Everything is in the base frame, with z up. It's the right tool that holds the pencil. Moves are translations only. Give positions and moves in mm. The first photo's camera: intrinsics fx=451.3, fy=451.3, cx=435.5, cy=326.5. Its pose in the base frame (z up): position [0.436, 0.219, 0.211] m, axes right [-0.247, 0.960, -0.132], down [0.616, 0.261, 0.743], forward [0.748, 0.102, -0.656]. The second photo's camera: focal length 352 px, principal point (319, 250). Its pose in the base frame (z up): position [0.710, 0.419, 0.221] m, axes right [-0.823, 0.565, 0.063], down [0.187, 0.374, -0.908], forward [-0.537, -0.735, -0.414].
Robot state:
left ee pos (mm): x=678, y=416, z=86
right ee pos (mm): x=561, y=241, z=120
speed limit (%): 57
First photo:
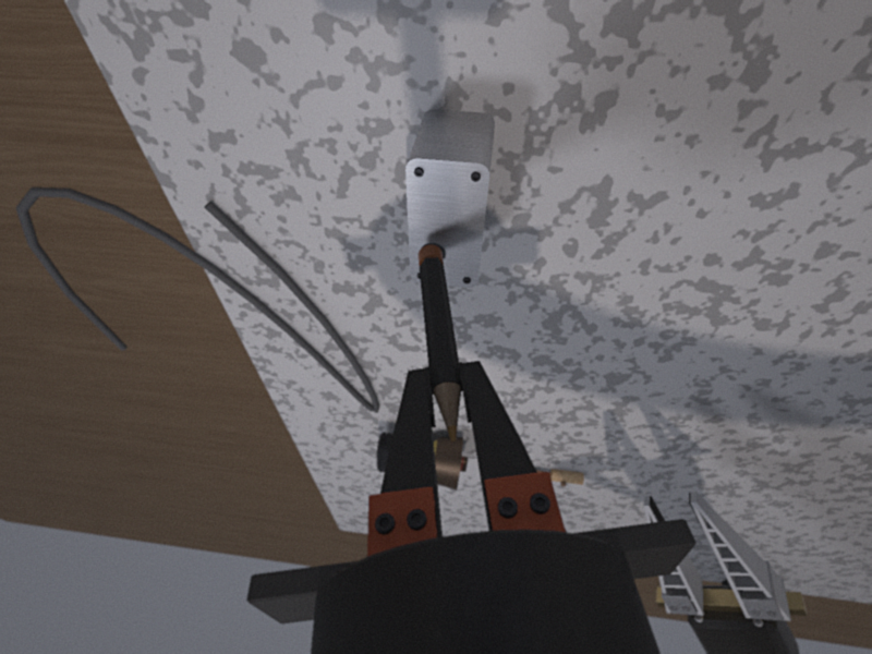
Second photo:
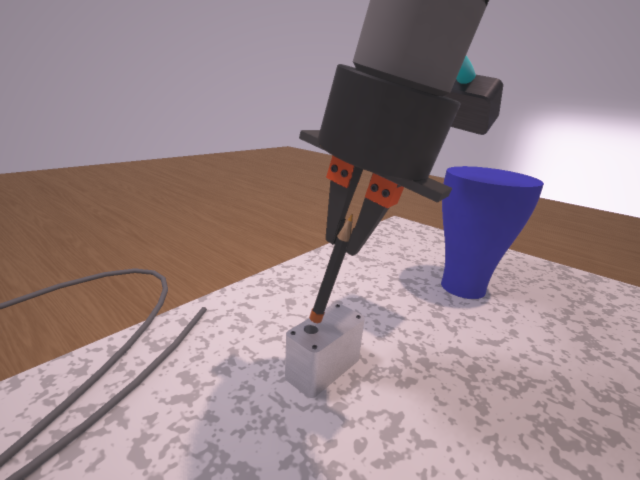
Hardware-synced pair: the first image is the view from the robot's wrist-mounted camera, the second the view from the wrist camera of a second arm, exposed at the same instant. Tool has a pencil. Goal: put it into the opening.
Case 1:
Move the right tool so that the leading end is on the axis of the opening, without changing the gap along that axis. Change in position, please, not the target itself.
x=5, y=2, z=0
